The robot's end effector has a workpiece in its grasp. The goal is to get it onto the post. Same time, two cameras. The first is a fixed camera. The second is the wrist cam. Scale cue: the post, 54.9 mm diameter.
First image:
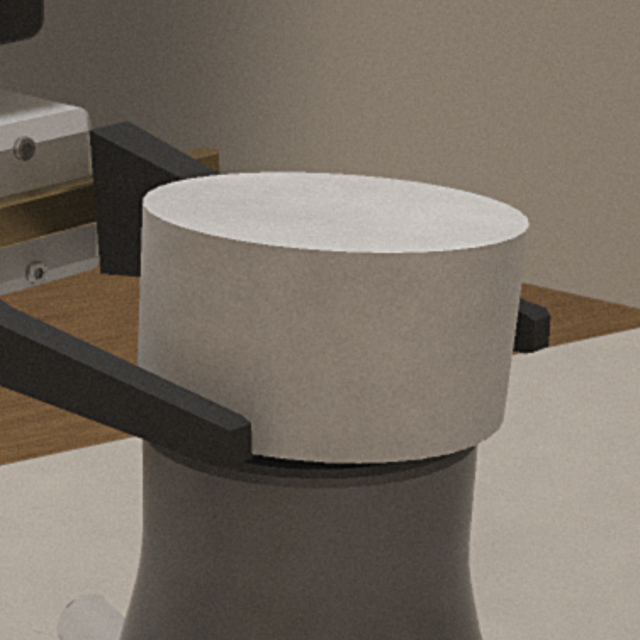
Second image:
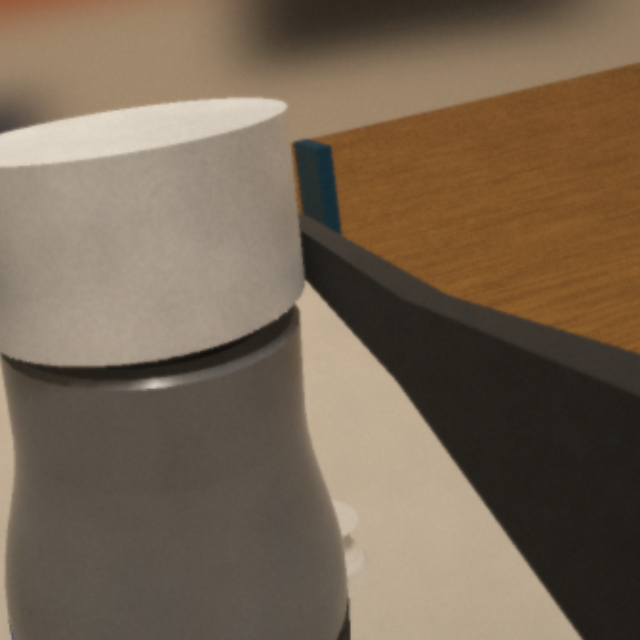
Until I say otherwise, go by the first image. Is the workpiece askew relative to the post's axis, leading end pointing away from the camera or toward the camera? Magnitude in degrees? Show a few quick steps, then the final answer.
If it were straight, the workpiece would be seen about 71° from end-on
It's seen about 73° from end-on
Its back end leans 73 - 71 = 2° away from the camera, so its leading end points toward the camera
=> 2° toward
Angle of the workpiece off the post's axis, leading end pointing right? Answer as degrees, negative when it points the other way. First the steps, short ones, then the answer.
Leading end at (318, 401)
30 mm back along its center line: (333, 215)
If it were straight, that would be at (326, 216)
The difference has a component of 7.5 px right
At about 6.48 px/mm, that's 7.5 / 6.48 = 1.2 mm
Its back end leans asin(1.2 / 30) = 2° that way, so its leading end points left
=> -2
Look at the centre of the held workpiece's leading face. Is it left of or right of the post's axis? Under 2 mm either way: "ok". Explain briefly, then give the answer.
Leading end at (318, 401), post at (309, 420)
Gap along the axis ≈ 3.4 mm
Pushed straight on, it lands at (317, 421)
Its miss has a component of 8.7 px right
Scale that way ≈ 6.14 px/mm
Offset = 8.7 / 6.14 = 1.4 mm
=> ok
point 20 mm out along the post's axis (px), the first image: (313, 300)
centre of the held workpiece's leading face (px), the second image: (140, 295)
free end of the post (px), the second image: (147, 314)
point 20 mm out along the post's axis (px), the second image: (135, 209)
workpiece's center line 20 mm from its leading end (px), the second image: (124, 189)
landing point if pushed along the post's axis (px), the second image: (142, 312)
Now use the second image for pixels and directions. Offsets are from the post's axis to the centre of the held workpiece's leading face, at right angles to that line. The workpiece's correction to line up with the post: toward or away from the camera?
Toward
